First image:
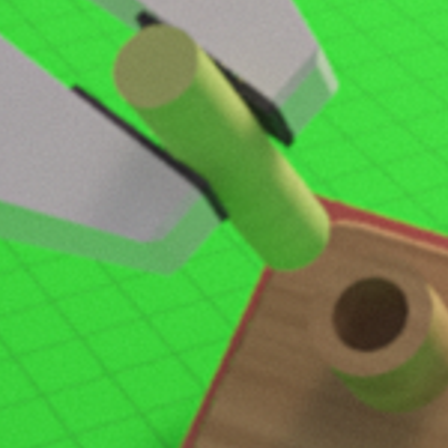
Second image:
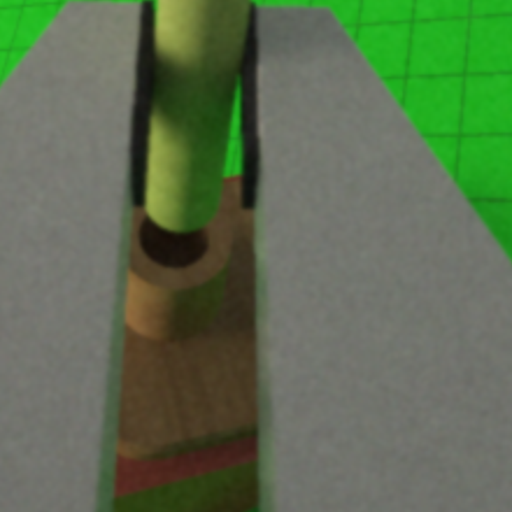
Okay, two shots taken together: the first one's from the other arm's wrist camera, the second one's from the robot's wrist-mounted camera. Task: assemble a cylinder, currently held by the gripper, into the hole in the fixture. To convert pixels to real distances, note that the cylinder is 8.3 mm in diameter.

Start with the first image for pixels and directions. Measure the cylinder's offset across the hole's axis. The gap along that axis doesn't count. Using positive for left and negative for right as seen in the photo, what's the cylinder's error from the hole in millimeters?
+4 mm
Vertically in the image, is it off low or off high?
High
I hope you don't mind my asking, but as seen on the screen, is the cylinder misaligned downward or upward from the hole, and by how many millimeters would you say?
Upward, 3 mm
